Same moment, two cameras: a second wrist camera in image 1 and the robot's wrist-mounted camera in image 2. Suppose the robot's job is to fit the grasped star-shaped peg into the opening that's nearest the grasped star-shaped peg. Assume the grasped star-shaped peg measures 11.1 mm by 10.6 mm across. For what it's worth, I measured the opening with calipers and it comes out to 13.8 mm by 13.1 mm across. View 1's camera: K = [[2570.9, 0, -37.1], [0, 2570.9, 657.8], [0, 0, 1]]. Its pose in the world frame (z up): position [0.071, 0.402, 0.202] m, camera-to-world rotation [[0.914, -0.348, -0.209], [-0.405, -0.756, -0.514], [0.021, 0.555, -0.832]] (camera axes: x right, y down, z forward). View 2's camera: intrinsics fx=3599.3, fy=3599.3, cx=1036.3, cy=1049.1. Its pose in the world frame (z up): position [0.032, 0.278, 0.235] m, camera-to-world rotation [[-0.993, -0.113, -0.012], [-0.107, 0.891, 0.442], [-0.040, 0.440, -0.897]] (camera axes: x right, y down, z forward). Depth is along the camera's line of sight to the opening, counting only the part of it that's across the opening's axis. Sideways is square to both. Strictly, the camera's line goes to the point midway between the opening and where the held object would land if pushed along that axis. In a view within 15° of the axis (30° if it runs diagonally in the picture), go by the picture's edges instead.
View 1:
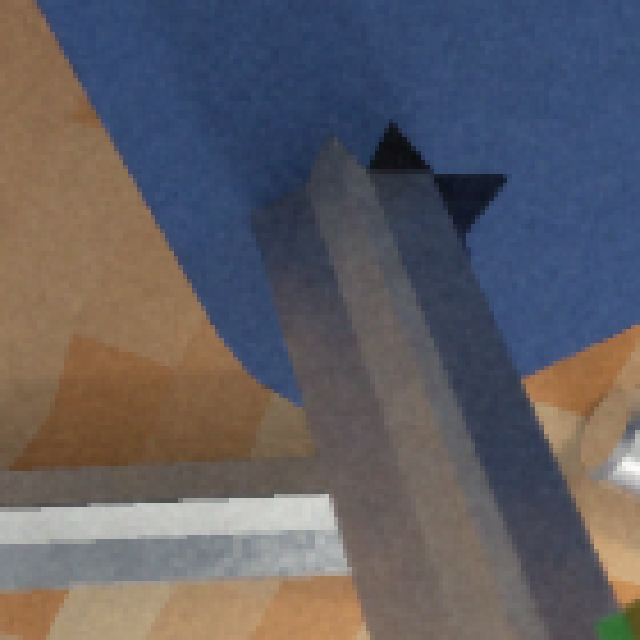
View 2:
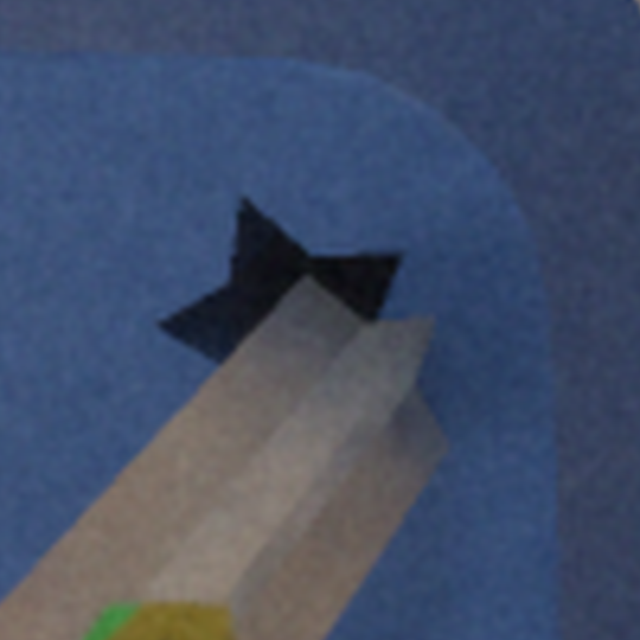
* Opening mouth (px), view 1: (401, 228)
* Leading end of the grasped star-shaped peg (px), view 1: (342, 217)
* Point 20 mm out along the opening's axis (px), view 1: (461, 381)
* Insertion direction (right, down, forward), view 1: [-0.02, -0.55, 0.83]
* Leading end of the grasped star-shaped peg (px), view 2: (352, 382)
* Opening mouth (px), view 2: (294, 330)
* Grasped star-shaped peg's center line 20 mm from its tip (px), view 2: (260, 499)
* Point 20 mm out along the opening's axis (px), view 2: (196, 444)
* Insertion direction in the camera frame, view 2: [0.04, -0.44, 0.90]
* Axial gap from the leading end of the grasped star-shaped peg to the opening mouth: 0.2 mm
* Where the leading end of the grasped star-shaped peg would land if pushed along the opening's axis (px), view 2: (353, 381)
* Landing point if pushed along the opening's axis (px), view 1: (342, 216)

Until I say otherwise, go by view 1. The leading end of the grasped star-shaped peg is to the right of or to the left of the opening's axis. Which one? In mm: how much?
3.1 mm left

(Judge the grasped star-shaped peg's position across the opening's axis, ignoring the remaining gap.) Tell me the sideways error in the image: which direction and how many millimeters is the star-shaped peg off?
Left, 3.1 mm

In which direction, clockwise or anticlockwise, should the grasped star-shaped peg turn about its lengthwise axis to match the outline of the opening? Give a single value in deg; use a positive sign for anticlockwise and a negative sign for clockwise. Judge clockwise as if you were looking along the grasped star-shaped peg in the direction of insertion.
-2

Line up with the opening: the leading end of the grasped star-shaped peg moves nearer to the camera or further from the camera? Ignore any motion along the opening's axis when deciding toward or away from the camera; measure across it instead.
Further

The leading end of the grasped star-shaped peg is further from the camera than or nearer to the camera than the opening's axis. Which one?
Nearer
